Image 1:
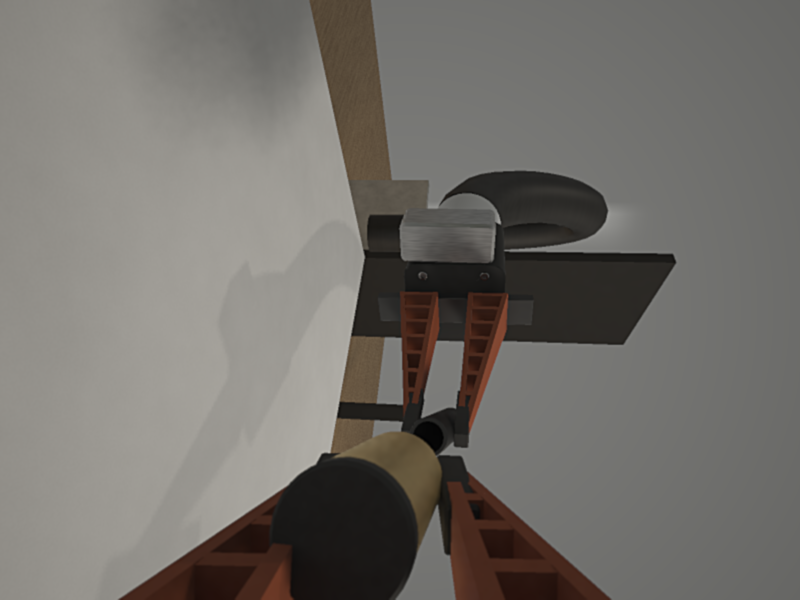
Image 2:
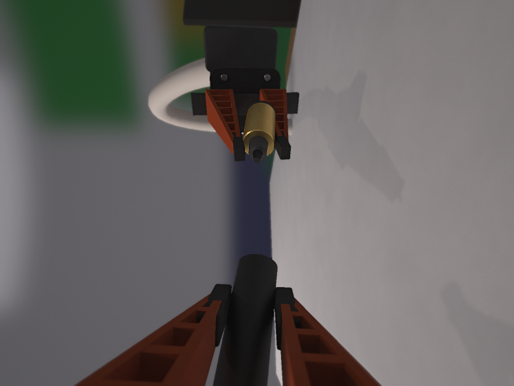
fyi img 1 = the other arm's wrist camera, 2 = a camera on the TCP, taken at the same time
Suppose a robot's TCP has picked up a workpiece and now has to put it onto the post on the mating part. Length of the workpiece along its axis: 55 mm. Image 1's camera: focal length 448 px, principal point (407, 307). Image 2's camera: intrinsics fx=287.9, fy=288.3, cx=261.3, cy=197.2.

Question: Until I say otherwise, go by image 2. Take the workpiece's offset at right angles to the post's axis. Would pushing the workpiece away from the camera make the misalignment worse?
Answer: Yes

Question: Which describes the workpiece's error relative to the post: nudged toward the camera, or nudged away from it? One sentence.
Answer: It's nudged away from the camera.

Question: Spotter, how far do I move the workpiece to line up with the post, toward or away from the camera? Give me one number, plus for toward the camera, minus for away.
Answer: +1 mm

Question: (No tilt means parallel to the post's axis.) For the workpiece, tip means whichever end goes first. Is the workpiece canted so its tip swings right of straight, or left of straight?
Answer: Right

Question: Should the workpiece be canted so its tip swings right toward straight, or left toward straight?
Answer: Left

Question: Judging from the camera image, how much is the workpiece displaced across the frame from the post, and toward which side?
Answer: 4 mm toward the right
